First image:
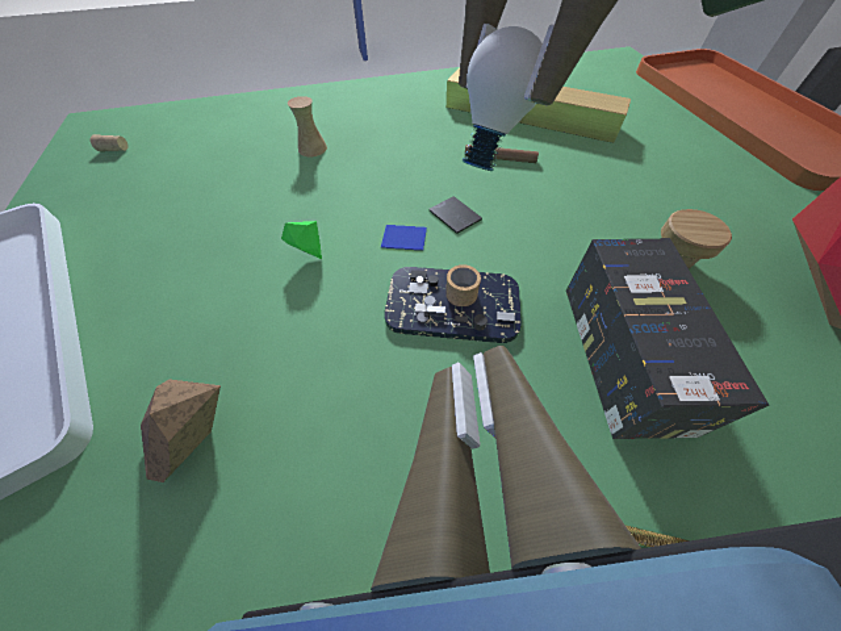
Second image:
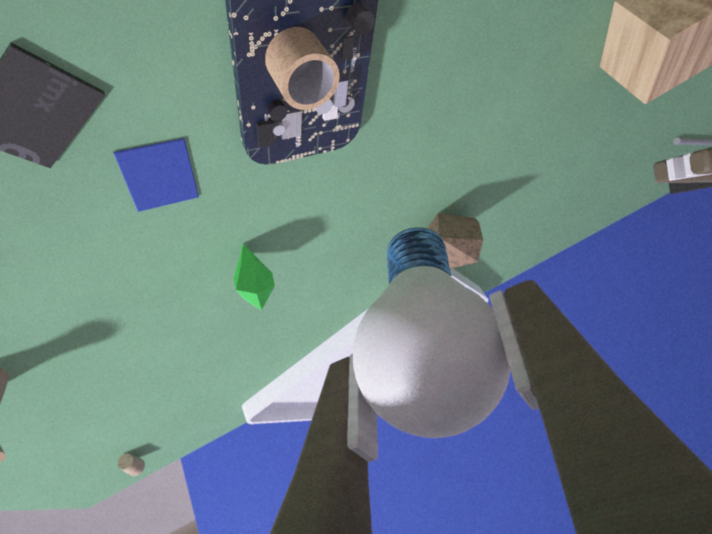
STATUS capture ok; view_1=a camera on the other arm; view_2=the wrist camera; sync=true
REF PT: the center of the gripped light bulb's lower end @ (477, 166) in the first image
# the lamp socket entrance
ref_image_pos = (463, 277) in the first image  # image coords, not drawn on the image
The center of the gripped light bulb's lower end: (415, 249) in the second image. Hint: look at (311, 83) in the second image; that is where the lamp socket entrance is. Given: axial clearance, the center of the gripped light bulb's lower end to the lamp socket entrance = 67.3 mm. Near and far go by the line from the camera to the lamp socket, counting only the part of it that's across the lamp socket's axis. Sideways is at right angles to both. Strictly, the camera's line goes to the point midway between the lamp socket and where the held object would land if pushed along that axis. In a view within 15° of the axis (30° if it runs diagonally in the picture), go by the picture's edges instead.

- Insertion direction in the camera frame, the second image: [-0.43, -0.77, 0.48]
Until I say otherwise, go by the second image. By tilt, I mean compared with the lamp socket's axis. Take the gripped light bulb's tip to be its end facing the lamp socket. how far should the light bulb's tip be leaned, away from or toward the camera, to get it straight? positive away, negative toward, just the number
-26°
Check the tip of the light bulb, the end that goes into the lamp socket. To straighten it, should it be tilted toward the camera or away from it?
Toward the camera
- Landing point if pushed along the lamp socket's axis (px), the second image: (309, 84)
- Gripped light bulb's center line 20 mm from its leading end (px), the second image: (424, 311)
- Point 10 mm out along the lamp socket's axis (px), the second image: (323, 102)
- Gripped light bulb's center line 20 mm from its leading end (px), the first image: (495, 111)
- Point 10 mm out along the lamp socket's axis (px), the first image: (465, 264)
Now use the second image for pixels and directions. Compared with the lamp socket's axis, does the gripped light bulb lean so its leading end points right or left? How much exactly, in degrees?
16 degrees right
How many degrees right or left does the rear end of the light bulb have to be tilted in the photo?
16° right.
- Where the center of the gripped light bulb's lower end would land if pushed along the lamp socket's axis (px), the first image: (463, 276)
